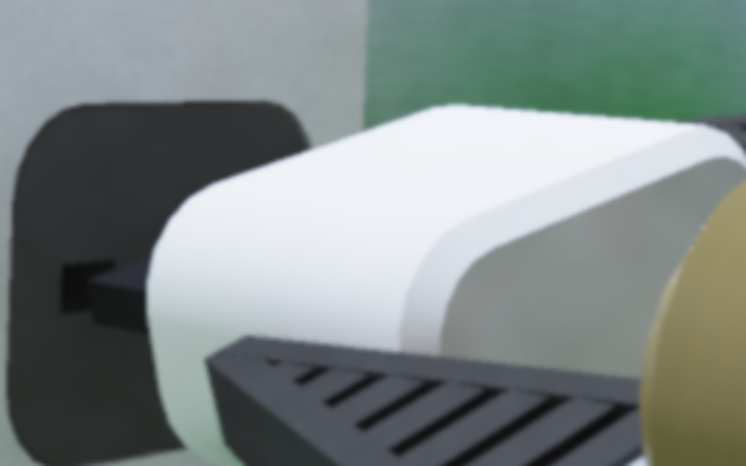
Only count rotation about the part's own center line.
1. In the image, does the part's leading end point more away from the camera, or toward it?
Away
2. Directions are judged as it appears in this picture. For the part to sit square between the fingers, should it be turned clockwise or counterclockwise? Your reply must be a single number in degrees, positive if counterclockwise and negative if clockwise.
5
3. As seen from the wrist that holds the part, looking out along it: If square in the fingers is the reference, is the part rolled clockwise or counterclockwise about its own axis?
Clockwise
